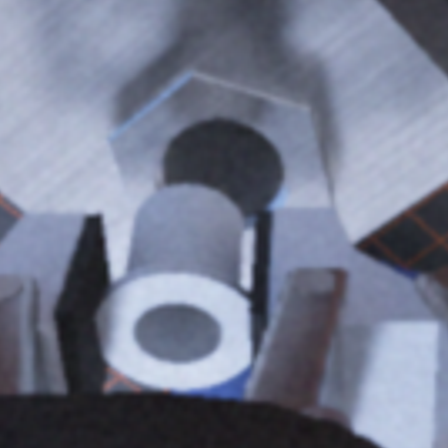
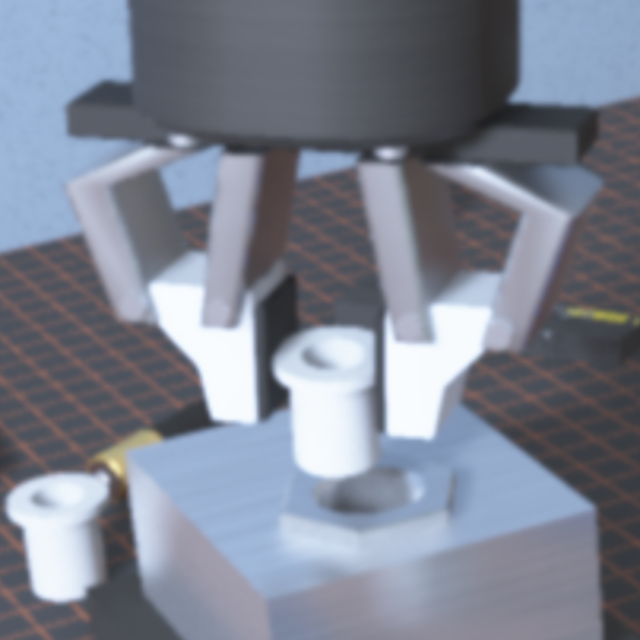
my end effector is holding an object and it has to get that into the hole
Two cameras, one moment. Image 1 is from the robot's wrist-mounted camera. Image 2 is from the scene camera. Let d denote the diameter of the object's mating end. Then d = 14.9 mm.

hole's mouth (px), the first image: (222, 176)
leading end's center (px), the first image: (188, 227)
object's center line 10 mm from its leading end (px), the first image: (183, 279)
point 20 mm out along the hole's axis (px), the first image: (204, 267)
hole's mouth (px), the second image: (368, 489)
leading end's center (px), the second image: (338, 454)
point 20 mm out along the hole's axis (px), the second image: (358, 384)
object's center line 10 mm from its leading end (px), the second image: (335, 403)
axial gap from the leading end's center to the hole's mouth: 8.0 mm
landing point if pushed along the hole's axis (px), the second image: (342, 495)
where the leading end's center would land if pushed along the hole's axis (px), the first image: (196, 192)
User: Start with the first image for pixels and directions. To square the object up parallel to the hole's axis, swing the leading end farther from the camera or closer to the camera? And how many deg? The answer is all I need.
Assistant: 4° farther
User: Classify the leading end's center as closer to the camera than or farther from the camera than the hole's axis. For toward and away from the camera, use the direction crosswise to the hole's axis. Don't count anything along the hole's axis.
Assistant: farther
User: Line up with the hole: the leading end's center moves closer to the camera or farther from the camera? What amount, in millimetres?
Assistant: 3.7 mm closer
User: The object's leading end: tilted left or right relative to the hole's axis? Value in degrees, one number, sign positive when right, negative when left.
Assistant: -5
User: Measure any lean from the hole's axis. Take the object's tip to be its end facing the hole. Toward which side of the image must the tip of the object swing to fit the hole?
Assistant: Right
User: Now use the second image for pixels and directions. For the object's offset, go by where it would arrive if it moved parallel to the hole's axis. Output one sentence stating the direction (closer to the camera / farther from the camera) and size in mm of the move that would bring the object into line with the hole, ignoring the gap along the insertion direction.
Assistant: Move it 1.5 mm farther from the camera.
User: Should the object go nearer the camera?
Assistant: No
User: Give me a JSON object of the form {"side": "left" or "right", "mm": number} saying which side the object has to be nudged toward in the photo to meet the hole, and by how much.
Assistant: {"side": "right", "mm": 4.6}
